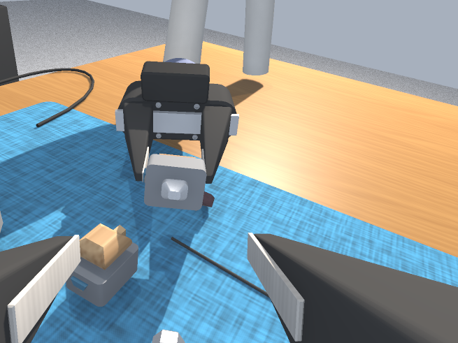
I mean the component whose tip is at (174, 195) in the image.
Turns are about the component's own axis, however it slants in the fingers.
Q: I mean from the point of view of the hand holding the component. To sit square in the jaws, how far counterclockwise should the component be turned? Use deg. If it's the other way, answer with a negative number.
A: -4
